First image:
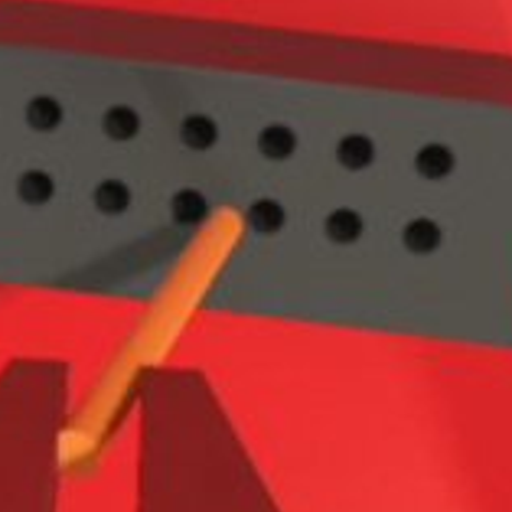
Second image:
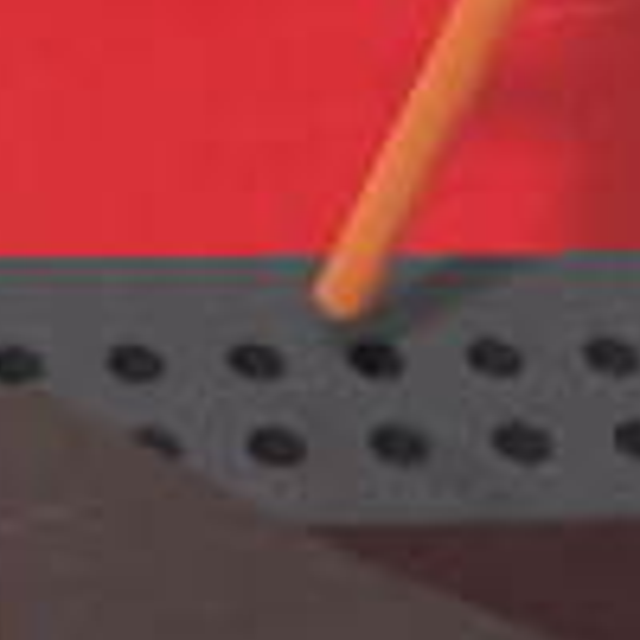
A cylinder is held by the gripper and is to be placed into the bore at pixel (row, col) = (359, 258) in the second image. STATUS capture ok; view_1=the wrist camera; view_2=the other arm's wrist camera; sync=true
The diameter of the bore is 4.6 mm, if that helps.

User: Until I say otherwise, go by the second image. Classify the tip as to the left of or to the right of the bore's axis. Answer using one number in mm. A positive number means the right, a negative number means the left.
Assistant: 6

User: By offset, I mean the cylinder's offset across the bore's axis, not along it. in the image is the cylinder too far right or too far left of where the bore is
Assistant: too far right

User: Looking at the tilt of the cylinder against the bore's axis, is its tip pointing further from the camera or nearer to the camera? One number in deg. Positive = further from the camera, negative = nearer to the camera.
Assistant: -5

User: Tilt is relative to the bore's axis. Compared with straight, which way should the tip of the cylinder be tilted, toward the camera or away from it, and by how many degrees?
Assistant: Away from the camera, 5°

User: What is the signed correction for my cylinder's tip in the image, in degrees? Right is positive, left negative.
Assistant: 12°

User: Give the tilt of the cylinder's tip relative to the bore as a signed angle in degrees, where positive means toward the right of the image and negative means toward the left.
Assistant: -12°
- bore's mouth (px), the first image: (265, 217)
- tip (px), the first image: (224, 224)
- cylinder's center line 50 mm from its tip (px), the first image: (123, 378)
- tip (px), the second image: (341, 300)
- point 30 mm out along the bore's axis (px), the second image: (315, 51)
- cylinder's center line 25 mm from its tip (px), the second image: (470, 41)
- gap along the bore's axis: 7 mm
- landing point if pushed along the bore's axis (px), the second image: (328, 363)
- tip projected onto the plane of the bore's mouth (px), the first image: (222, 207)

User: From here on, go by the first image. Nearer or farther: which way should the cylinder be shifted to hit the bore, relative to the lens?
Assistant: Farther

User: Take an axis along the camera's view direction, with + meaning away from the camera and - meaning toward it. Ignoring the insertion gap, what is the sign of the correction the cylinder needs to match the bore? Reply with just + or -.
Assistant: +
